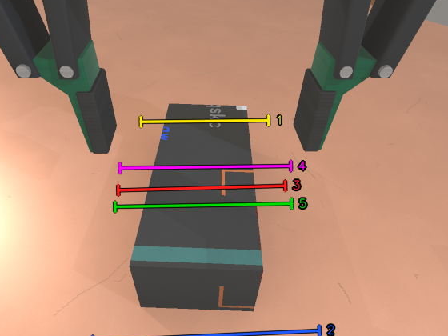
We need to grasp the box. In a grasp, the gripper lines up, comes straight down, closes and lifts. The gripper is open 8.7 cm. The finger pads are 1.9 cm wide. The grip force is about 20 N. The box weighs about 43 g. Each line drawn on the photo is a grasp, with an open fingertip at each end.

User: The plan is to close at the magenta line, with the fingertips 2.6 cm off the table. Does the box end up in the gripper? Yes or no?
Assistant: Yes
